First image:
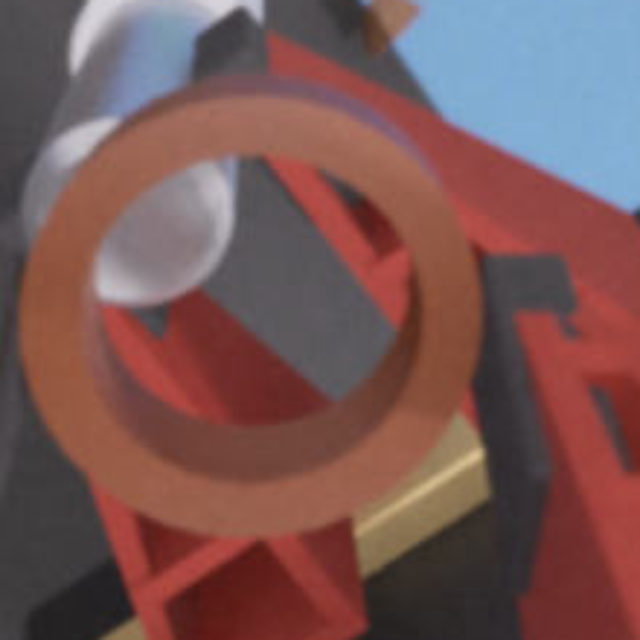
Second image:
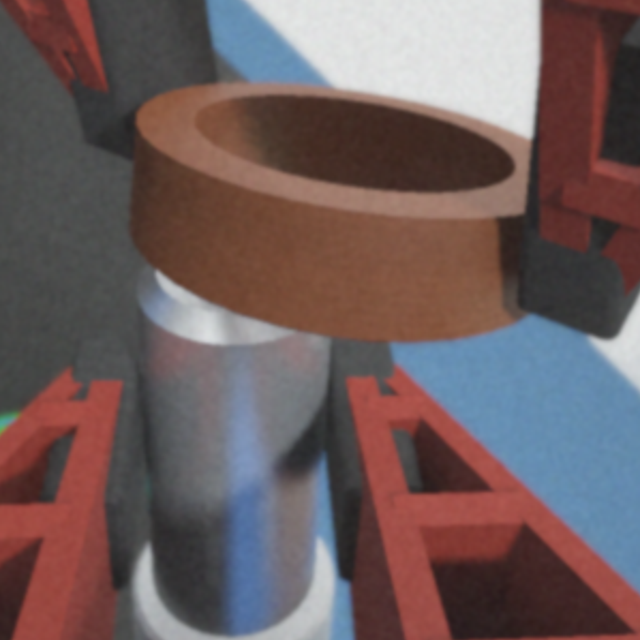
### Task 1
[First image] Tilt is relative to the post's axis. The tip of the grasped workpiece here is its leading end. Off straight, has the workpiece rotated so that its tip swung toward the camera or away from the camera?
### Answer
Away from the camera
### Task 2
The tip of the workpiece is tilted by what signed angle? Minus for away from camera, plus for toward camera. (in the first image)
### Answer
-9°
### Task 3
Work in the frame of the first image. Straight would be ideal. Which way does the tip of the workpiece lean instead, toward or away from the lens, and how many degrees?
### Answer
Away from the lens, 9°
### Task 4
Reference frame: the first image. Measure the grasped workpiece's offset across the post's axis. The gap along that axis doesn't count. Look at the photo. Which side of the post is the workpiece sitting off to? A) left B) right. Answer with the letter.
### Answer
B
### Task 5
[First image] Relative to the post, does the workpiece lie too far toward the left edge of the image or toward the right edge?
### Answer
It lies too far toward the right edge.
